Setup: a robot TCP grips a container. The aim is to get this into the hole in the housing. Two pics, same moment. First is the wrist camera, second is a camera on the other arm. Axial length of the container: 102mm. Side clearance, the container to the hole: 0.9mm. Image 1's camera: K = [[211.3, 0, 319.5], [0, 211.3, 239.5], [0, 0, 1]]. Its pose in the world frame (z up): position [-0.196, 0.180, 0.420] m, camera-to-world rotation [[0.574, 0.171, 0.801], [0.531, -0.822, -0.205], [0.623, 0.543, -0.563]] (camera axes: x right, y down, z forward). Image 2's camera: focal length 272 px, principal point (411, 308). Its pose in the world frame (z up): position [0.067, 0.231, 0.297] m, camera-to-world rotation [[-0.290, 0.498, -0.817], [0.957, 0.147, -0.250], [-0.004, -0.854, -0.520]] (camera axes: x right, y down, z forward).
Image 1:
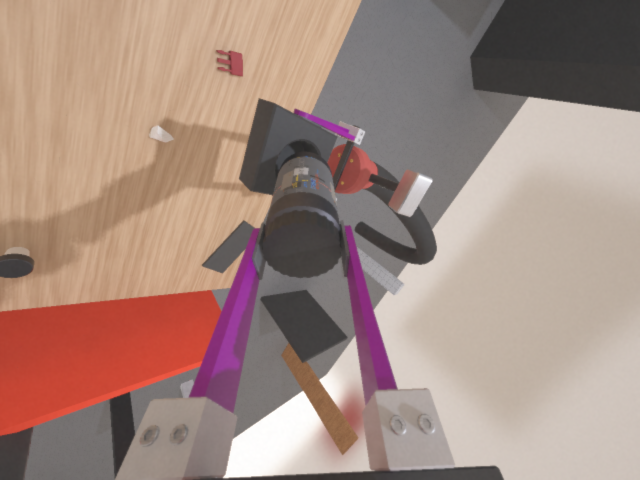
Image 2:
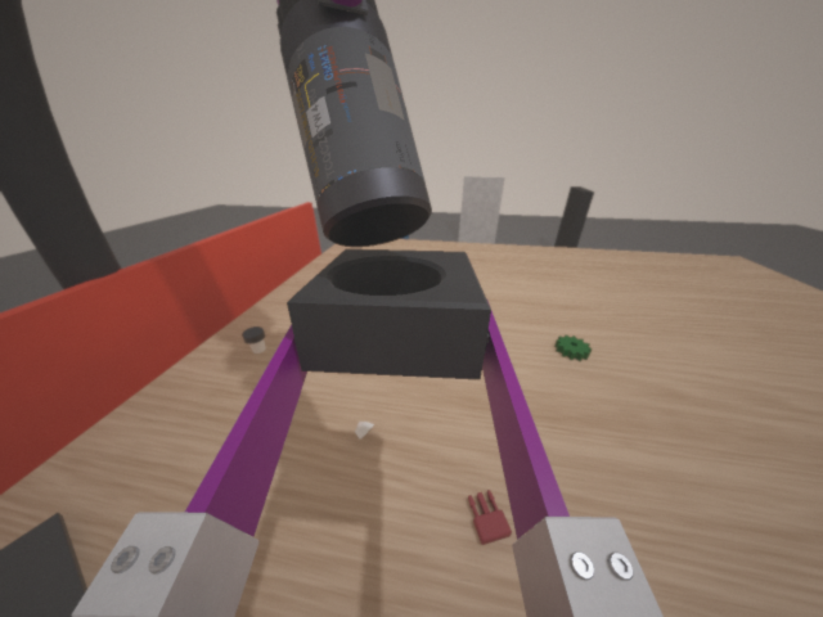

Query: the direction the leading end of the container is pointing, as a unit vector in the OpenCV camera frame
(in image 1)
[-0.03, -0.67, 0.74]

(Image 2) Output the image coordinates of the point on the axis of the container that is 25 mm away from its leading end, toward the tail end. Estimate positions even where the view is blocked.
(367, 178)

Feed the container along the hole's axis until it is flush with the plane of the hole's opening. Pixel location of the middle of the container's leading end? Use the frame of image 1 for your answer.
(295, 170)

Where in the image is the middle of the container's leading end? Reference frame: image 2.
(380, 228)

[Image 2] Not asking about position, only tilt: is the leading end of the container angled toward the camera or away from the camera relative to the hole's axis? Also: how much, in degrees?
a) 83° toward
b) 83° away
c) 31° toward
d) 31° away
c

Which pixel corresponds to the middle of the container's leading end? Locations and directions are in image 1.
(305, 177)

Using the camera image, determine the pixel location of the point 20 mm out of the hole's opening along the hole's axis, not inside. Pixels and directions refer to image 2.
(385, 229)

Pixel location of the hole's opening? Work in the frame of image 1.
(299, 168)

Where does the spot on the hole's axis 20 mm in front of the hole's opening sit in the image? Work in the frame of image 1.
(310, 175)

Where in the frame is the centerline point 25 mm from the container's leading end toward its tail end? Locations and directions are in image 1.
(305, 190)

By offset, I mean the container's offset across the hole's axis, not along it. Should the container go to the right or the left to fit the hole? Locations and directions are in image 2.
It should go to the right.

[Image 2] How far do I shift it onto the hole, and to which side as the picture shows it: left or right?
3 mm to the right

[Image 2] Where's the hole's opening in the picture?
(387, 271)

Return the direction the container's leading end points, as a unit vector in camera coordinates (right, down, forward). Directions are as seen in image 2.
[0.24, 0.97, -0.06]

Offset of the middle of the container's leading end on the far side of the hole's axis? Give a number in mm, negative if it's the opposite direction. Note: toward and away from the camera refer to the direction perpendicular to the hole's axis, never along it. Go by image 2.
4

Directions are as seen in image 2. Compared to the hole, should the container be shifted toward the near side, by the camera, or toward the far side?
Toward the near side, 4 mm.

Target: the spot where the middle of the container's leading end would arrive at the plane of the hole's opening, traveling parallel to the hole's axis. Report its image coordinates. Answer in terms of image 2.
(381, 269)
